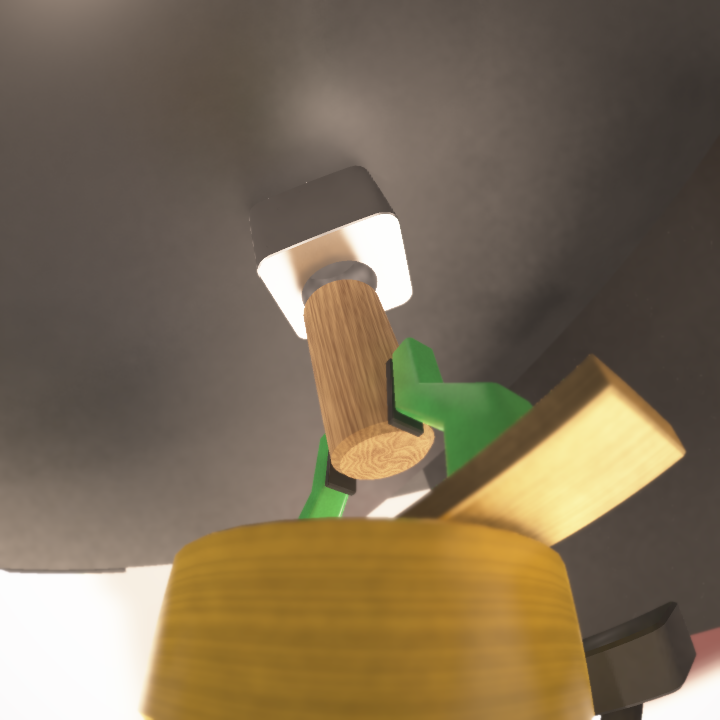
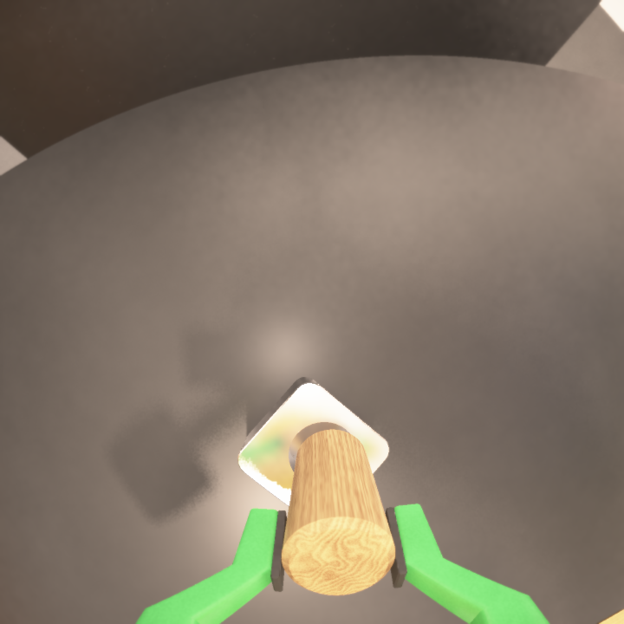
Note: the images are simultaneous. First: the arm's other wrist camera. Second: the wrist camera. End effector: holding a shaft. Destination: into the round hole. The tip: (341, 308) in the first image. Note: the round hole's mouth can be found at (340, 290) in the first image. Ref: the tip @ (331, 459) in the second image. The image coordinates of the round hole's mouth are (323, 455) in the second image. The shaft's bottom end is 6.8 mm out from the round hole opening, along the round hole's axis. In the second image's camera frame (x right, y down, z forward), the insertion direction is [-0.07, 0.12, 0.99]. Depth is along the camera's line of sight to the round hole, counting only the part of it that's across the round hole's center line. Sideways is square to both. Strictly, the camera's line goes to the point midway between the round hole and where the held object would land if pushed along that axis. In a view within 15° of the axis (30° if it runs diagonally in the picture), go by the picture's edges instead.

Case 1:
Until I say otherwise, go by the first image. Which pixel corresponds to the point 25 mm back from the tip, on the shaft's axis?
(355, 356)
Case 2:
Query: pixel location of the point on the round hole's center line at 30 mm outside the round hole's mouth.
(363, 354)
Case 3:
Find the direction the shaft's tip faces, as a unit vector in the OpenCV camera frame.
[-0.22, -0.71, 0.67]
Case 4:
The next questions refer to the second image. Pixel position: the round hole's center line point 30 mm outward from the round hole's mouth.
(332, 479)
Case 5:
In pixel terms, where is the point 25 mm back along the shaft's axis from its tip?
(333, 490)
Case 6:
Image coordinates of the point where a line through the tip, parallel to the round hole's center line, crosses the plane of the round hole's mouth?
(329, 454)
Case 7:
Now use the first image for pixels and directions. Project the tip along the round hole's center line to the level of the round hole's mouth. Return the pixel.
(336, 295)
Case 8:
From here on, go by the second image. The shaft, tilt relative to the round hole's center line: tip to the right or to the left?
Right
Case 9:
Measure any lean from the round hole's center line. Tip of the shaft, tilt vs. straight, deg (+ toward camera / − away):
6°
